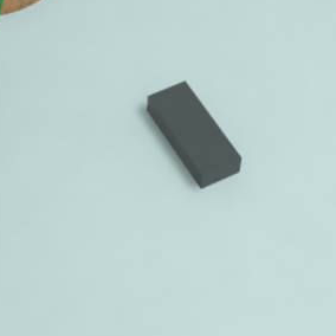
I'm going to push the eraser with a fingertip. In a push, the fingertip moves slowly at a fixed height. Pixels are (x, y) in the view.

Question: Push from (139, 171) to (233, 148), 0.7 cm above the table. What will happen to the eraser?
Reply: It slides, and turns counterclockwise by about 50° (seen from above).
